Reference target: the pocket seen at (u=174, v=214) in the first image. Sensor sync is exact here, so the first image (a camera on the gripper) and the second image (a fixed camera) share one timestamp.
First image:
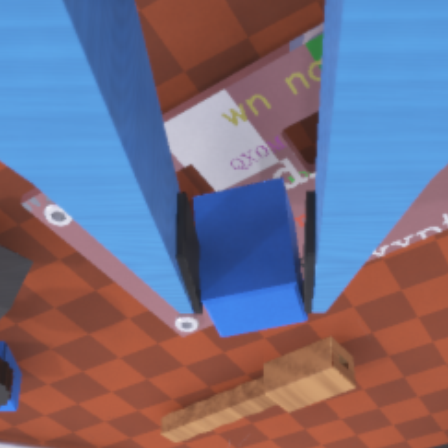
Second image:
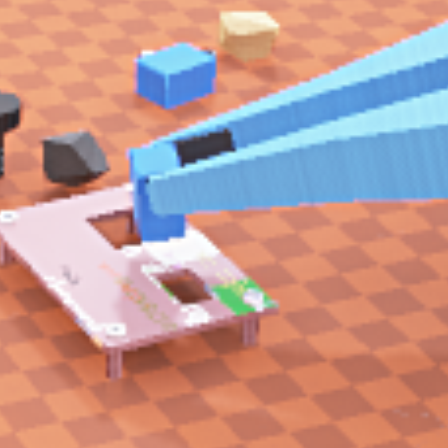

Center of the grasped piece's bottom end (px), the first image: (245, 206)
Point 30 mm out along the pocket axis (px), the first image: (172, 328)
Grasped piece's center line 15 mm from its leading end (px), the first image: (252, 271)
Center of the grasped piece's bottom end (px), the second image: (160, 227)
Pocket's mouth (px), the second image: (124, 228)
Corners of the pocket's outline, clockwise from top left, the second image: (82, 218), (134, 206), (167, 238), (115, 250)
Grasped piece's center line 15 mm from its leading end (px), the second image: (156, 185)
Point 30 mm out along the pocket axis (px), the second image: (129, 142)
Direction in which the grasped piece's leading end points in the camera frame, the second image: [0.13, 0.77, 0.62]
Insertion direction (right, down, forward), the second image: [0.01, 0.81, 0.59]
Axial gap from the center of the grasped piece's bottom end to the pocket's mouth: 9.5 mm
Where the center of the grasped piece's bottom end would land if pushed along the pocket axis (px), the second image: (158, 254)
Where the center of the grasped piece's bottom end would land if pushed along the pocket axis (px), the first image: (243, 171)

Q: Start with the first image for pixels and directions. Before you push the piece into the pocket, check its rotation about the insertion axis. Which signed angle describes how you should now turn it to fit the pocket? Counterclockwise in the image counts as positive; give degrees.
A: +19°

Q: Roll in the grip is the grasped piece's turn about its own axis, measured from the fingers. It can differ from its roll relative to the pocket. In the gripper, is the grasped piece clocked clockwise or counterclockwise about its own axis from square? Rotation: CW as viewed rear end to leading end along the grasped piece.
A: Counterclockwise

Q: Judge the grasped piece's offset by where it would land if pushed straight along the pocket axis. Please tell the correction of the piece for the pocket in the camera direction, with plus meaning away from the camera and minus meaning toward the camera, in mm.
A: +12.0 mm

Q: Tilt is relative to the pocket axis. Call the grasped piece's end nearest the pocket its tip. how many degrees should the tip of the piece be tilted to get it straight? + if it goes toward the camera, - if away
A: -6°

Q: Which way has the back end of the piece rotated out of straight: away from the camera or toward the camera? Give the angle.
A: Away from the camera, 6°

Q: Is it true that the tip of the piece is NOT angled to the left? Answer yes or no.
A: no
